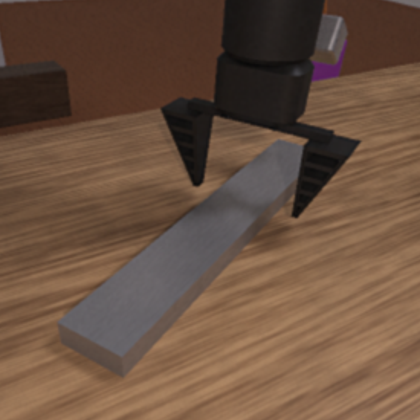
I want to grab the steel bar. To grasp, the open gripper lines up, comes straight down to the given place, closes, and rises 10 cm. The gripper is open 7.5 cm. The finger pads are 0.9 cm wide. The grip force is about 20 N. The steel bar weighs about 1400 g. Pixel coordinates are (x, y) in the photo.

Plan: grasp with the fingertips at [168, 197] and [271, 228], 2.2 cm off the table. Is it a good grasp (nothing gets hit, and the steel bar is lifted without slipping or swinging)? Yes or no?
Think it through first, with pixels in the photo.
Way in: clear.
Between the pads: nothing. They close 0.6 cm short of it.
Answer: No
